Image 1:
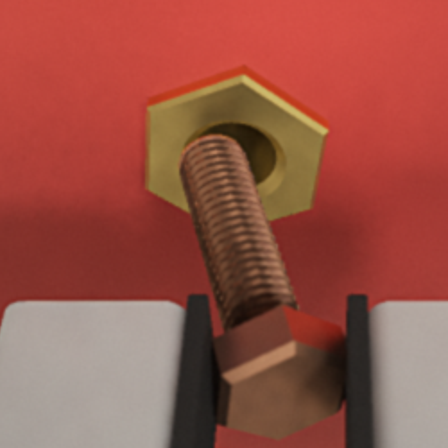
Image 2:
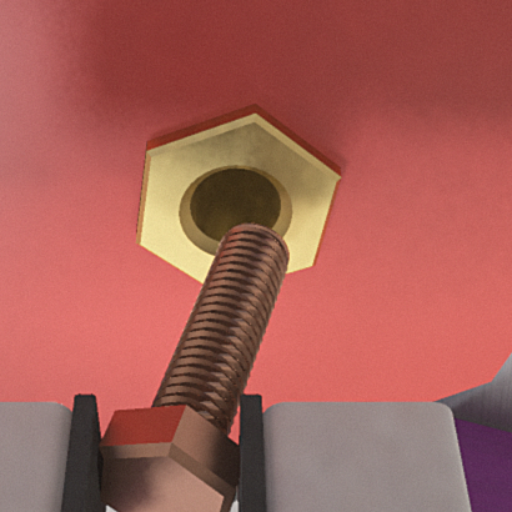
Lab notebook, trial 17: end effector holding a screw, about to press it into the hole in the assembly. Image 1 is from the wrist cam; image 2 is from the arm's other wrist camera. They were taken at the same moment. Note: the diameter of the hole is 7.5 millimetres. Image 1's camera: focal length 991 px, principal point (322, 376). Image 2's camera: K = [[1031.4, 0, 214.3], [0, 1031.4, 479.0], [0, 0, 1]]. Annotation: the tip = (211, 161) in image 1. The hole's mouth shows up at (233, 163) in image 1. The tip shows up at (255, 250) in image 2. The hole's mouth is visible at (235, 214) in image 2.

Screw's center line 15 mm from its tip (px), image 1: (249, 283)
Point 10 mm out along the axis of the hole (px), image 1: (227, 242)
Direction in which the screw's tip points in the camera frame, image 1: [-0.26, -0.75, 0.60]
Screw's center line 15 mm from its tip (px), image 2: (206, 377)
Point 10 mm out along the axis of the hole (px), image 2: (237, 295)
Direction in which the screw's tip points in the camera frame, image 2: [0.26, -0.75, 0.60]
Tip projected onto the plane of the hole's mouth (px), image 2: (255, 233)
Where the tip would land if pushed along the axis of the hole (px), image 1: (213, 145)

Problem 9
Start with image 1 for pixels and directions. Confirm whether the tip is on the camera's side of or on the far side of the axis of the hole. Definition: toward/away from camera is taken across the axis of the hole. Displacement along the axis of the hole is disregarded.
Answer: Camera's side

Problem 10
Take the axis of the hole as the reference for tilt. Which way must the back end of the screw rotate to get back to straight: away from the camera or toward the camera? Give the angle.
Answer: Away from the camera, 2.6°

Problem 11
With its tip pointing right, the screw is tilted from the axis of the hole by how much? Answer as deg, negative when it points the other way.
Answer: -15.1

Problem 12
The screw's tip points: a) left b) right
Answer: a
